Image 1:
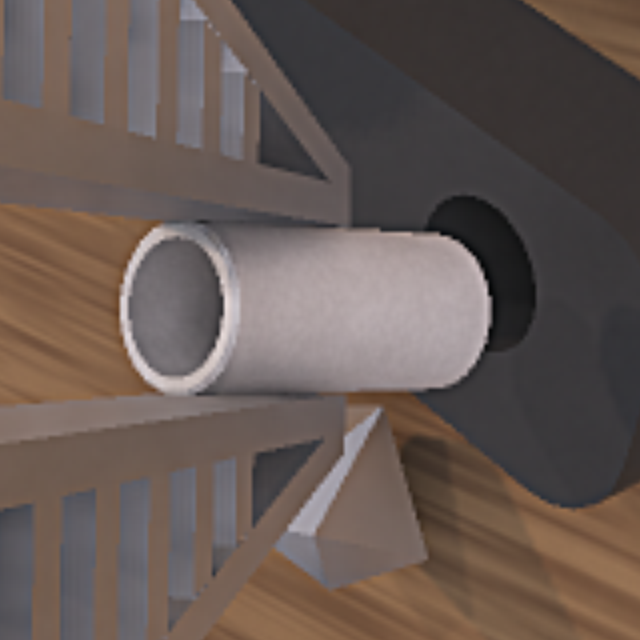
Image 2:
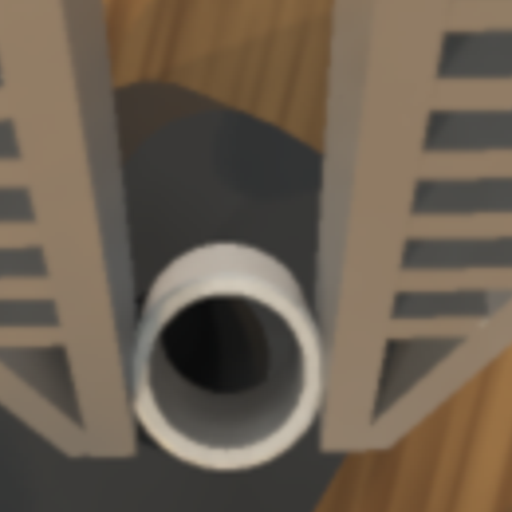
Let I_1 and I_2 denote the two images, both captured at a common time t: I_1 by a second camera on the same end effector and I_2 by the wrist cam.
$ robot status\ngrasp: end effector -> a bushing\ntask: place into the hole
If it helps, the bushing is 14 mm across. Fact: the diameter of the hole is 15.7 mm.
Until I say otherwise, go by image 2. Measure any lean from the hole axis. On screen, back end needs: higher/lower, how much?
Lower, 7°
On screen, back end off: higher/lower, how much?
Higher, 7°
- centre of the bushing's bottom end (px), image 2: (225, 327)
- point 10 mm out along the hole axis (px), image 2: (217, 393)
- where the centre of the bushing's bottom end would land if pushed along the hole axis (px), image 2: (187, 299)
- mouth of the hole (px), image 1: (477, 274)
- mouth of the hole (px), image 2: (185, 366)
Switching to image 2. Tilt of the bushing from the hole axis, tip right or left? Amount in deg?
17° right
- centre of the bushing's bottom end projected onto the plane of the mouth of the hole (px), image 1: (521, 278)
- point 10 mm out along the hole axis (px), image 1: (399, 302)
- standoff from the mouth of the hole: 12 mm
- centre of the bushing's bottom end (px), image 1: (431, 311)
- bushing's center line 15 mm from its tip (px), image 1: (311, 309)
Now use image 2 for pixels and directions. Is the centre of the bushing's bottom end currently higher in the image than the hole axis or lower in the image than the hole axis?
higher
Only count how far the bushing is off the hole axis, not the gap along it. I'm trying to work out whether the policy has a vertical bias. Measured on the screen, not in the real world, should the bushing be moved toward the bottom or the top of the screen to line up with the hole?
Bottom
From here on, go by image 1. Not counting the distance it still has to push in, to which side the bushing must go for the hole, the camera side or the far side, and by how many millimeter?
To the far side, 6 mm.
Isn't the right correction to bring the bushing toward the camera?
No
